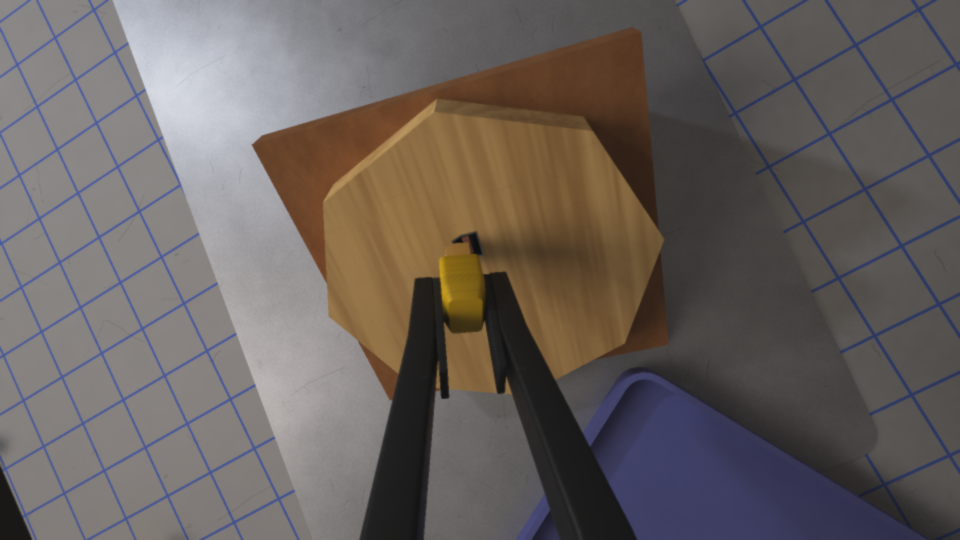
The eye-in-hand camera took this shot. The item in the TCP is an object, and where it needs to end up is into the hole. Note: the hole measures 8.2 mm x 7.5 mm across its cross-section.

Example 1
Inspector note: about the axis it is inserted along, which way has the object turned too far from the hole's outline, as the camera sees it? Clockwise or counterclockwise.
clockwise
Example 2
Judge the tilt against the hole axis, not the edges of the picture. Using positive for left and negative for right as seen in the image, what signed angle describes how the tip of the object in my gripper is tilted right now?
5.9°
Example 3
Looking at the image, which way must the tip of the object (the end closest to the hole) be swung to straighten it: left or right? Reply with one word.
right
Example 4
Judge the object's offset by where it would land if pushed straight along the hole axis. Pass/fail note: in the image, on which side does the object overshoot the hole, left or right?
Left
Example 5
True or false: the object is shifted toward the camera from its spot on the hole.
False
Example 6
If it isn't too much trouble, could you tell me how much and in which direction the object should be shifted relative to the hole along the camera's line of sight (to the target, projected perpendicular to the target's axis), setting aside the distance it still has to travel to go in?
1.2 mm toward the camera
